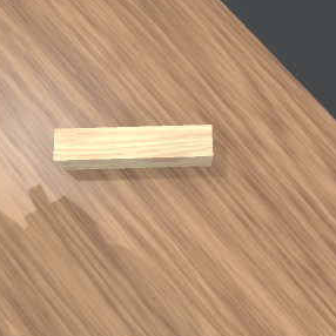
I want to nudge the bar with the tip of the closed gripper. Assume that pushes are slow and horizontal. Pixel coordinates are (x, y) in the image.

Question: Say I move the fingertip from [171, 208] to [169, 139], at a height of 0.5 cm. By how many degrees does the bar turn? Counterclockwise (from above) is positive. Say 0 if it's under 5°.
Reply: 35
